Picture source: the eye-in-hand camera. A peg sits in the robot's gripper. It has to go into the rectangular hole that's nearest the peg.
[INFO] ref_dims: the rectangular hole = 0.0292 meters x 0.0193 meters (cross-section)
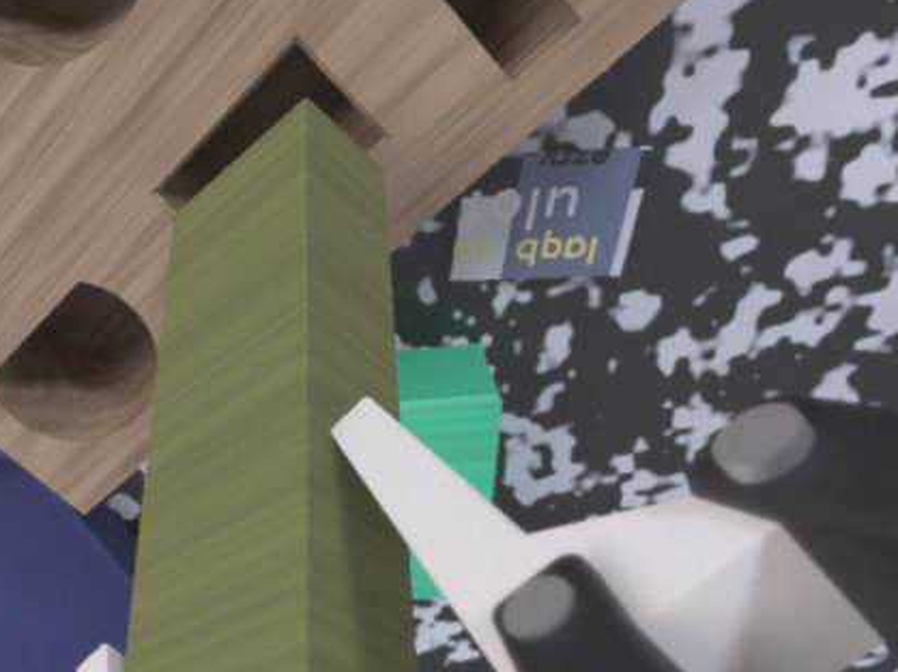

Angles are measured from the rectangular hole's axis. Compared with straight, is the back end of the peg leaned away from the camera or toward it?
Away from the camera
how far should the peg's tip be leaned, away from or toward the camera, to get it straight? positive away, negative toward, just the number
+19°
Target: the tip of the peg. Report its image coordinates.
[274, 193]
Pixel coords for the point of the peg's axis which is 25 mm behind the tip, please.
[271, 310]
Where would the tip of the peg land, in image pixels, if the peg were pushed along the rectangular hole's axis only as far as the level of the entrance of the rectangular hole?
[273, 177]
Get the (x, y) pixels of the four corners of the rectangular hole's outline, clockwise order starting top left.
[296, 43], [384, 138], [239, 274], [156, 194]
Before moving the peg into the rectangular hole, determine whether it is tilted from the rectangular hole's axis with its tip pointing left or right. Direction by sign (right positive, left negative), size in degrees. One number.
1
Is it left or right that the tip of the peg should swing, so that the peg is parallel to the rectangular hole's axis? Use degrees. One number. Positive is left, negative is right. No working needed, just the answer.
1
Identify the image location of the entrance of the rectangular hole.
[266, 167]
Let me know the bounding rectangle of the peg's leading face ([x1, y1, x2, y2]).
[173, 97, 383, 273]
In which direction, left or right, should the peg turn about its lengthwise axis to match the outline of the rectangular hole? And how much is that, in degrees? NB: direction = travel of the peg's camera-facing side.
0°
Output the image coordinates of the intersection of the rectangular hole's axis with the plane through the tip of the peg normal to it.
[266, 183]
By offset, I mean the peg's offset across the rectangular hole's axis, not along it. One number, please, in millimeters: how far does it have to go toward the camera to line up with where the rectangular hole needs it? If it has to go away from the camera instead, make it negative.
+2 mm
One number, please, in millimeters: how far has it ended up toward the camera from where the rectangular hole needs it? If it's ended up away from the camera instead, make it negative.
-2 mm
